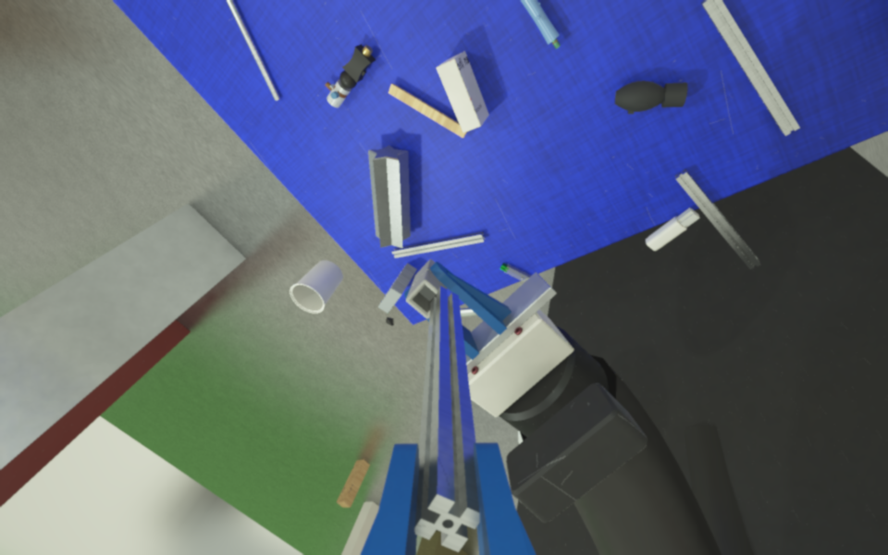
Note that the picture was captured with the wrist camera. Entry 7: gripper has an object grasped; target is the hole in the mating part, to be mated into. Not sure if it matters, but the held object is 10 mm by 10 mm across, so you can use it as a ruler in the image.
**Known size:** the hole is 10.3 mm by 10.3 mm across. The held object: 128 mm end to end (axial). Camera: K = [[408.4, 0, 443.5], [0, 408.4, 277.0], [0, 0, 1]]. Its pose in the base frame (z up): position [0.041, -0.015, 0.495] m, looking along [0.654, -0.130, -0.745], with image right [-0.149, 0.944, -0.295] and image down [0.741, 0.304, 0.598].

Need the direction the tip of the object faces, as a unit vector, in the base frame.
[0.43, -0.21, -0.88]
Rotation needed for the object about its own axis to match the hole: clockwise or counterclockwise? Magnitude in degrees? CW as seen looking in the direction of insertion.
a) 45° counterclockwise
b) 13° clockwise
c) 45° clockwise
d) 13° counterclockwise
b
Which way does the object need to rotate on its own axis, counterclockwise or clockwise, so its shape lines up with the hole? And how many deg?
clockwise, 13°
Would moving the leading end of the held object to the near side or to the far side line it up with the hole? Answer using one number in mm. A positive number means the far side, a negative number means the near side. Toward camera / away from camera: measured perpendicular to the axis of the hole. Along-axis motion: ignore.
+2
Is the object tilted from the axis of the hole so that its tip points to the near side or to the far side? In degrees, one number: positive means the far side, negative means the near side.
-1
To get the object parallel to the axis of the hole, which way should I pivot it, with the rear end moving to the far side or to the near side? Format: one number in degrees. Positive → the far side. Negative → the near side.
-1
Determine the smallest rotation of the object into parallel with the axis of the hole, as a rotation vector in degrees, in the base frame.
[2, -1, 1]
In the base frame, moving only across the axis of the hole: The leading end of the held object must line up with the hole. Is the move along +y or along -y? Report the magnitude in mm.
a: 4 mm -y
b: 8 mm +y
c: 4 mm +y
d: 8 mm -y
d
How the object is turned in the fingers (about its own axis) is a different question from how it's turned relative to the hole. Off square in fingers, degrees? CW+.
+29°
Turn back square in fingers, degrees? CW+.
-29°
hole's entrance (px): (426, 299)
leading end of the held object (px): (444, 299)
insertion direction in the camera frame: [0.03, -0.25, 0.97]
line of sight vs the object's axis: 19°
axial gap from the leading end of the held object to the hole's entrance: 1 mm
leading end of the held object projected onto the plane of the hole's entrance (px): (444, 298)
